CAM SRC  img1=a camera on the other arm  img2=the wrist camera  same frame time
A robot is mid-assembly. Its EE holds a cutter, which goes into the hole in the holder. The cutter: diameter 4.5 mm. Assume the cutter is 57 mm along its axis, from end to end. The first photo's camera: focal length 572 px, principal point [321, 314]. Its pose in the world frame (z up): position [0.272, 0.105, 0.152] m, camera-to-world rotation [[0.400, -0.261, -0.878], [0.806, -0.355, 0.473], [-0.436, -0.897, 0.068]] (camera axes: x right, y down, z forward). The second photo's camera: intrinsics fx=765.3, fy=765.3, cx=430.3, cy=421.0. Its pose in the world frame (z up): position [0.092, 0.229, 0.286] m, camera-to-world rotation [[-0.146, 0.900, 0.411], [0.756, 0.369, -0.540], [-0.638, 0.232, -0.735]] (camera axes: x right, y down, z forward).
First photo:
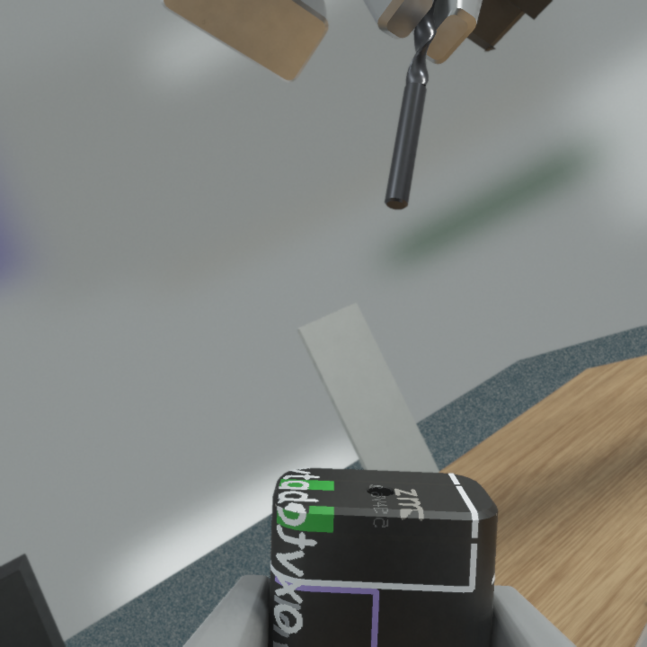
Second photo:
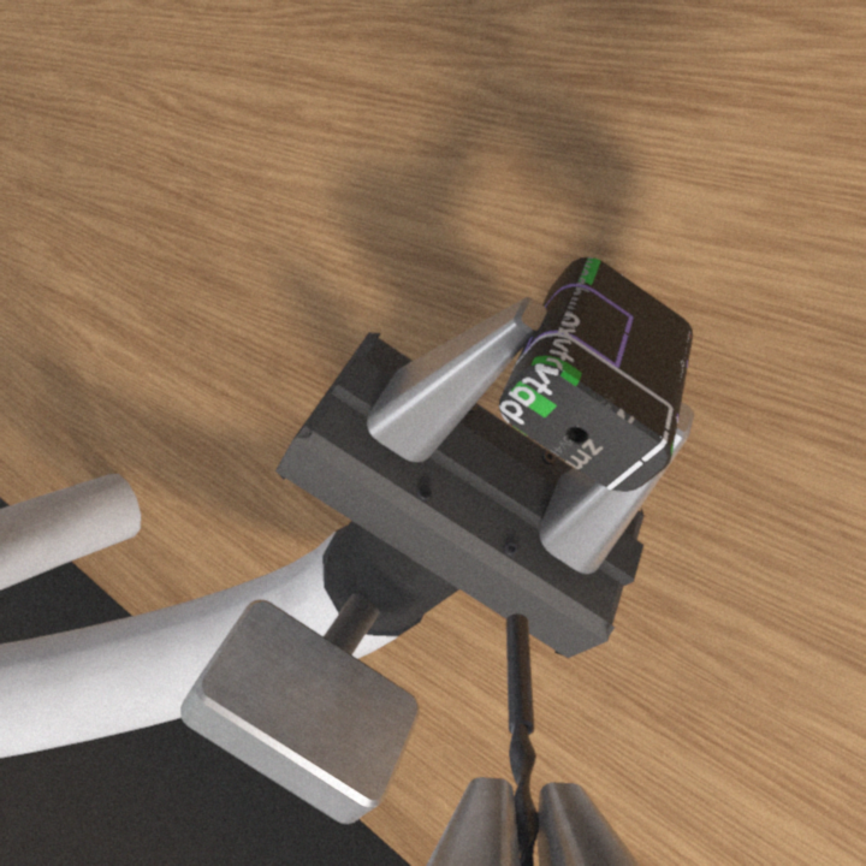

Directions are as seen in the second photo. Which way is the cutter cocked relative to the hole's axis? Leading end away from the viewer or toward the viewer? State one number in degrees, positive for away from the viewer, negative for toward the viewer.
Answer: 13

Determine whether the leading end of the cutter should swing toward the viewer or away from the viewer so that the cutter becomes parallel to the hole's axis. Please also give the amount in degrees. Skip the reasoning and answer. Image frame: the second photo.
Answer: 13° toward

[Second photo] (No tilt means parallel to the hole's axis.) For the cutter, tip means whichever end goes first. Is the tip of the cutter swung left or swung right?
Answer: It's swung left.

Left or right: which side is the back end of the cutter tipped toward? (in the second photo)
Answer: Right

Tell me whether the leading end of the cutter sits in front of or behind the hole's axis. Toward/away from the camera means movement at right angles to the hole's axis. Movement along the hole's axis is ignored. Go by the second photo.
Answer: behind

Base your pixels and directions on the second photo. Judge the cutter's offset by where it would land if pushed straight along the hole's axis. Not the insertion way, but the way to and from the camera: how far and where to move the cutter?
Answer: 2.0 mm closer to the camera

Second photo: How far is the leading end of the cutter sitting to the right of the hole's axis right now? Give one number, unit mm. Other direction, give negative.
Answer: -0.2
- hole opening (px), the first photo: [380, 490]
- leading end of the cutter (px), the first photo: [395, 205]
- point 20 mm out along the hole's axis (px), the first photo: [384, 390]
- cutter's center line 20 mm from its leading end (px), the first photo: [411, 113]
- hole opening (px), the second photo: [577, 435]
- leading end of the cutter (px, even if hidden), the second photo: [517, 620]
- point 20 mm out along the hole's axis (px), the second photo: [559, 491]
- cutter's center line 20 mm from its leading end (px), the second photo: [520, 702]
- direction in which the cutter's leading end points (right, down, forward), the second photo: [0.07, -0.51, 0.86]
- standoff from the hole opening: 55.7 mm
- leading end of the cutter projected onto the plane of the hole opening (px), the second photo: [574, 441]
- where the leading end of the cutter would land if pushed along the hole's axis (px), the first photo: [384, 494]

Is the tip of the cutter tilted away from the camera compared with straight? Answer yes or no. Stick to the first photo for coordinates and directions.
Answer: no

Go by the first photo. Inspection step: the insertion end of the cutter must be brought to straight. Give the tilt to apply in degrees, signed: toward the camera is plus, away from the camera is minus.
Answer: -18°
